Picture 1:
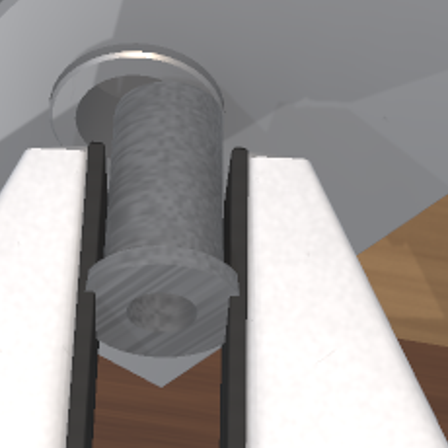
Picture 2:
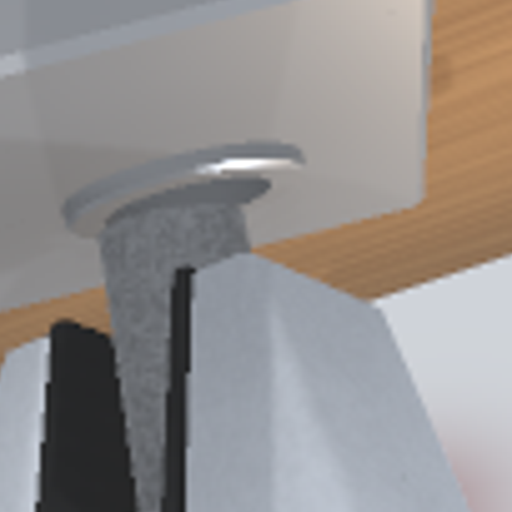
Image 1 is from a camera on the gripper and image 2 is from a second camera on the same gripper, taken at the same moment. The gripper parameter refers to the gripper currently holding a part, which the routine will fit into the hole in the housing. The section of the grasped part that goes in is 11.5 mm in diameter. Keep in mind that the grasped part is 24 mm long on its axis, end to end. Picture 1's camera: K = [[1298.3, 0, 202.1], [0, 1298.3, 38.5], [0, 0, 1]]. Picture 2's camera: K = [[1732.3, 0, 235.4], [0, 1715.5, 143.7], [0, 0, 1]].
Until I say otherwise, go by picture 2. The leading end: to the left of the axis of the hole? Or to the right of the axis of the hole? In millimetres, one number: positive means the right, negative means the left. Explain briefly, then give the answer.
Leading end at x=171, y=226, hole at x=188, y=204
Gap along the axis ≈ 0.7 mm
Pushed straight in, it lands at x=169, y=218
Its miss has a component of 21.3 px to the left
Scale that way ≈ 13.06 px/mm
Offset = 21.3 / 13.06 = 1.6 mm
Answer: -1.6

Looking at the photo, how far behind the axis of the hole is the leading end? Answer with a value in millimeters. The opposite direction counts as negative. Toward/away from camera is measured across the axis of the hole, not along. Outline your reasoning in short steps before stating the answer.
Picture 2: leading end at x=171, y=226, hole at x=188, y=204
Picture 1: leading end at x=168, y=118, hole at x=136, y=120
Let g be the gap along the axis, d the offset away from picture 2's camera, and s the offset to the right in picture 2
s ≈ -1.6 mm
In picture 2 it looks 1.4 mm out along the axis: 0.98 g + 0.22 d = 1.4
In picture 1 it looks -0.5 mm out along the axis: 0.69 g - 0.54 d - 0.48 s = -0.5
Solving: g = 0.7 mm, d = 3.2 mm
Answer: 3.2

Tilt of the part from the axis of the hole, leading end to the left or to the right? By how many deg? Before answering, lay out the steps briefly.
Leading end at x=171, y=226
10 mm back along its center line: x=192, y=351
If it were straight, that would be at x=201, y=350
The difference has a component of 8.9 px to the left
At about 13.2 px/mm, that's 8.9 / 13.2 = 0.7 mm
Its tail end leans asin(0.7 / 10) = 4° that way, so its leading end points to the right
Answer: right, 4°
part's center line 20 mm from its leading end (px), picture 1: x=163, y=276
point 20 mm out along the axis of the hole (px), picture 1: x=126, y=265
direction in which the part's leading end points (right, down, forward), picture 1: [0.01, -0.71, 0.71]
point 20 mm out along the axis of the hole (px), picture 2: x=250, y=462
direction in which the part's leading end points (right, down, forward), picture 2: [-0.17, -0.94, 0.31]
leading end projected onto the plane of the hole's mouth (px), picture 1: x=168, y=113
